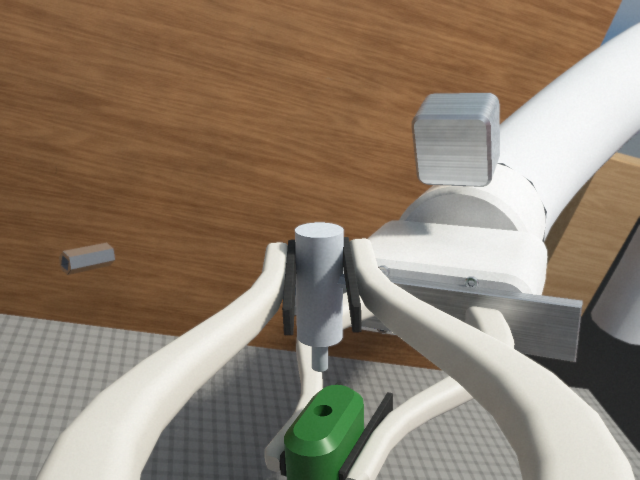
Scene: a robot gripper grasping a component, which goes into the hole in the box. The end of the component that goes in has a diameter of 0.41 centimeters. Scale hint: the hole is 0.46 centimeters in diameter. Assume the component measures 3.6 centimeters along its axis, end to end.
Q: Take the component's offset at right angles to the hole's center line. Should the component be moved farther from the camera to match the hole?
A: No

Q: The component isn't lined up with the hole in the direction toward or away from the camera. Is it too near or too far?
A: Too far

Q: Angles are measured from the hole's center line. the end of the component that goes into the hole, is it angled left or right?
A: left

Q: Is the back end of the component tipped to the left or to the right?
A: right

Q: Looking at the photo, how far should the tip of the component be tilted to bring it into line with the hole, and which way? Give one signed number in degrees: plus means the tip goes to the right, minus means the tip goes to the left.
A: 2.3°
